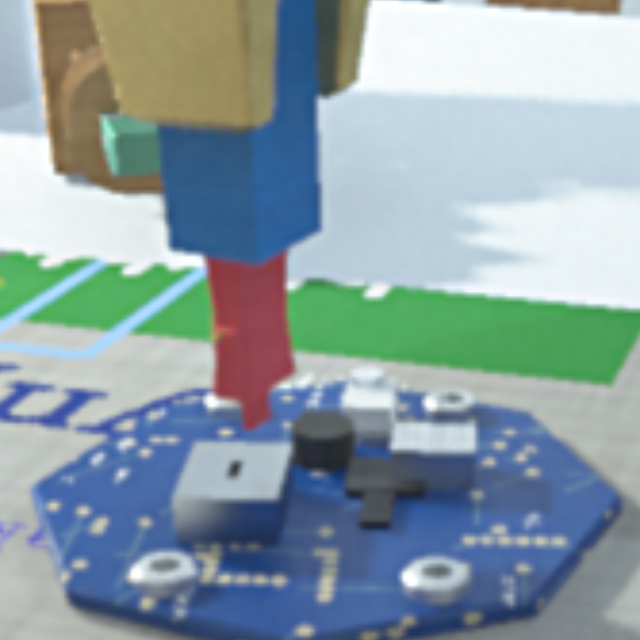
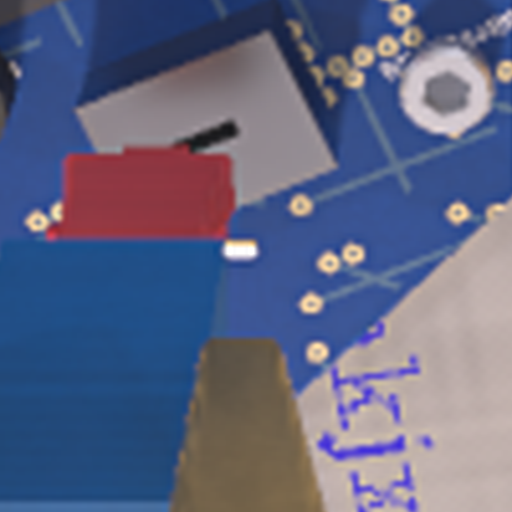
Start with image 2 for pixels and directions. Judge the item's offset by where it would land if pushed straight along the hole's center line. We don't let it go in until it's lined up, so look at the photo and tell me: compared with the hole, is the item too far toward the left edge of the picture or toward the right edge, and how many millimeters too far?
Toward the left edge, 3.1 mm
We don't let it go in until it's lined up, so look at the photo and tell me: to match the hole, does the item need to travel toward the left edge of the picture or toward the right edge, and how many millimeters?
Toward the right edge, 3.1 mm
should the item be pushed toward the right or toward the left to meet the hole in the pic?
toward the right
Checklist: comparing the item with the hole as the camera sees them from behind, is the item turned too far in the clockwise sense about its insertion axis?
Yes
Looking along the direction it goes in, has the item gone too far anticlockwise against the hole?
No
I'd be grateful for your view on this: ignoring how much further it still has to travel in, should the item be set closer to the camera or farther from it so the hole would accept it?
farther
